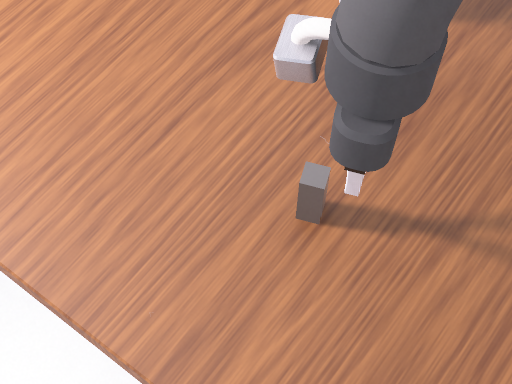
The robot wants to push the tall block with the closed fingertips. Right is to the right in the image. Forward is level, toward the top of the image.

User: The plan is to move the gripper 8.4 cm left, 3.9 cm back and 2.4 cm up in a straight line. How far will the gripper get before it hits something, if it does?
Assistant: About 2.2 cm
